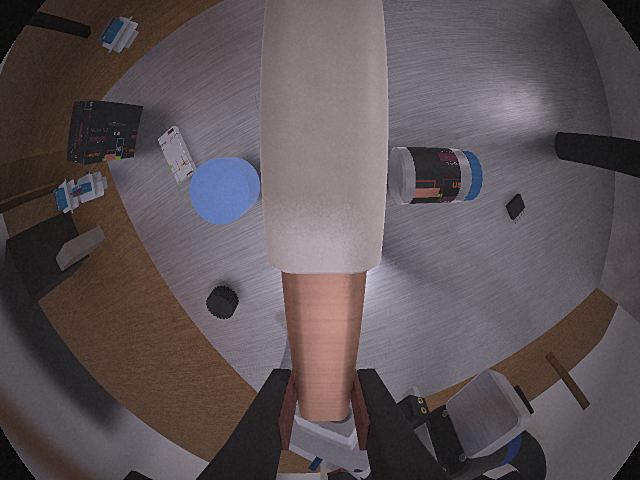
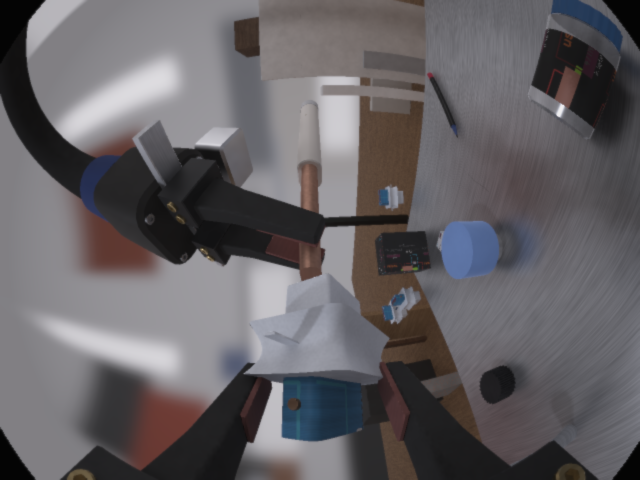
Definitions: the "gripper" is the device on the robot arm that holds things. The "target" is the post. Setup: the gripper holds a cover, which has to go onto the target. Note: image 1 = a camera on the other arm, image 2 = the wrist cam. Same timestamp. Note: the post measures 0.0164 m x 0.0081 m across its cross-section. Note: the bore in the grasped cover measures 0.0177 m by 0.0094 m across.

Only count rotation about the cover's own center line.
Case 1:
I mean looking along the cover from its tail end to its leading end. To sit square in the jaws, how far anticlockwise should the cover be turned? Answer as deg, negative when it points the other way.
-30.2
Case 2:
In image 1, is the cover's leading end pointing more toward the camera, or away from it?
Toward
